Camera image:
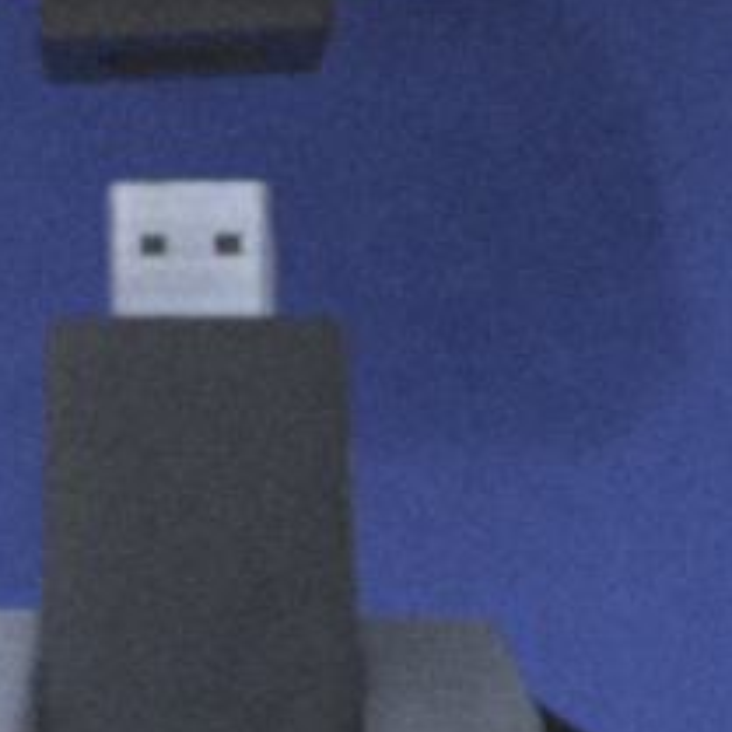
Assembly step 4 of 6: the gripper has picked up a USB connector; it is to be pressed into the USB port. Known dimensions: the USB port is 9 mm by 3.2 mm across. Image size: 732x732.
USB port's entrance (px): (182,57)
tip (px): (189,182)
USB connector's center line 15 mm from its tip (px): (195,494)
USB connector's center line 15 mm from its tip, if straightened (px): (206,494)
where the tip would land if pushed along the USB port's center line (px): (182,57)
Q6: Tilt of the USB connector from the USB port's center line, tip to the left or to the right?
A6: right
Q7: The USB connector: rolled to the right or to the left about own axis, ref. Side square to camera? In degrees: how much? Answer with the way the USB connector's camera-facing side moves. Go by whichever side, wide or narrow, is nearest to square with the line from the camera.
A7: 0 degrees
